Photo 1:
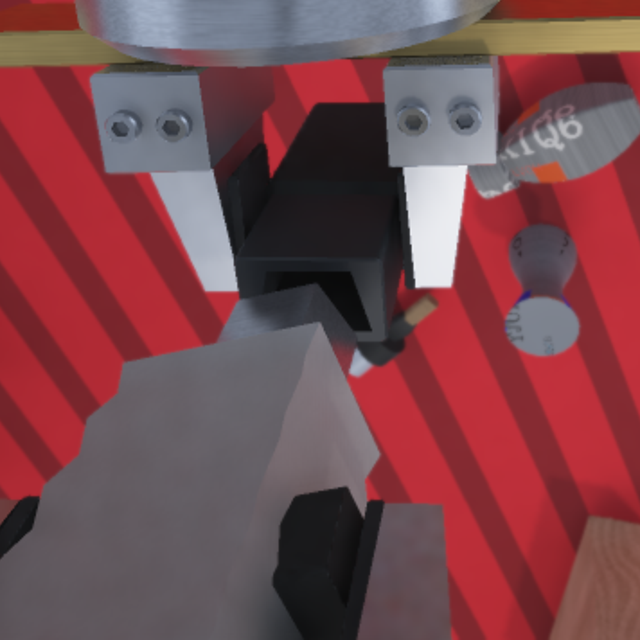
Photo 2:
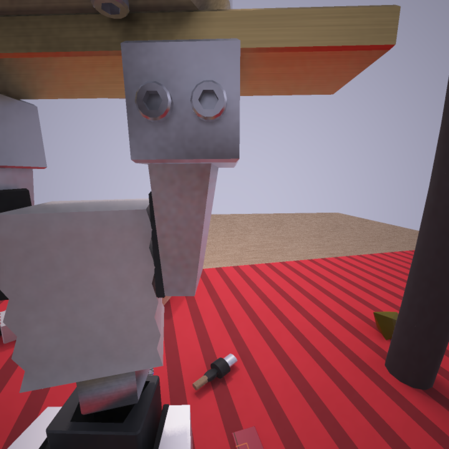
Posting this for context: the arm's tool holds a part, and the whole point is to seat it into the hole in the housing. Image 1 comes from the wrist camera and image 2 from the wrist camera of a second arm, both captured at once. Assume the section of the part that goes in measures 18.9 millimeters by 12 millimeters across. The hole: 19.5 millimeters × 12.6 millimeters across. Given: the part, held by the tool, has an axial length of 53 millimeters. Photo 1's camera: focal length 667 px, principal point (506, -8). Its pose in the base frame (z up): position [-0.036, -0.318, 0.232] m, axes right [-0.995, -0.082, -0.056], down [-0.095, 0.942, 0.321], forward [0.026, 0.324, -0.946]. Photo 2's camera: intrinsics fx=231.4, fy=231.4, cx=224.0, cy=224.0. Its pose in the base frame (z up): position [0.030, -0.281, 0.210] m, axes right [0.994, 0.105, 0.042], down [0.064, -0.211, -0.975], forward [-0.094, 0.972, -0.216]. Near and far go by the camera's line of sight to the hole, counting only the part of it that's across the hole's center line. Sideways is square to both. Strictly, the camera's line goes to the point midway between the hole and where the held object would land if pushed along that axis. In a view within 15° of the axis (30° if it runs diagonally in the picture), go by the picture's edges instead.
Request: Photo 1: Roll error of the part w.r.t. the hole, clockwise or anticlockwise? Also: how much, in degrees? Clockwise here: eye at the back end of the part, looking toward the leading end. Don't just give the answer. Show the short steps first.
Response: Across its leading end, its midline runs from (242, 328) to (342, 307)
Matched to the hole, that would run from (238, 317) to (345, 318)
So it's rolled about 15° anticlockwise
So: anticlockwise, 15°
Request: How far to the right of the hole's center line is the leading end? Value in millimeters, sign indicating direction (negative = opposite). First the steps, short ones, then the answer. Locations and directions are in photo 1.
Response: Leading end at (291, 318), hole at (311, 301)
Gap along the axis ≈ 3.4 mm
Pushed straight in, it lands at (298, 302)
Its miss has a component of 12.6 px to the left
Scale that way ≈ 6.05 px/mm
Offset = 12.6 / 6.05 = 2.1 mm
So: -2.1
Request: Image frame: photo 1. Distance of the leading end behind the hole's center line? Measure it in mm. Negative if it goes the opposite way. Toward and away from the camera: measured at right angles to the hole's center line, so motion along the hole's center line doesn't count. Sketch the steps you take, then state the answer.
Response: Photo 1: leading end at (291, 318), hole at (311, 301)
Photo 2: leading end at (115, 389), hole at (108, 399)
Let g be the gap along the axis, d the offset away from photo 1's camera, and s the offset to the right in photo 1
s ≈ -2.1 mm
In photo 1 it looks 3.1 mm out along the axis: 0.72 g + 0.69 d + 0.01 s = 3.1
In photo 2 it looks 2.0 mm across the axis (right is positive): 0.82 d - 0.57 s = 2.0
Solving: g = 3.4 mm, d = 1.0 mm
So: 1.0
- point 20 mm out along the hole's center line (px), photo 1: (270, 412)
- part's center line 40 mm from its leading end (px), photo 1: (173, 617)
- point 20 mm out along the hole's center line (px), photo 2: (100, 338)
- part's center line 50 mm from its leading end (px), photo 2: (93, 215)
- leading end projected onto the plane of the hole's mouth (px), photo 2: (117, 399)
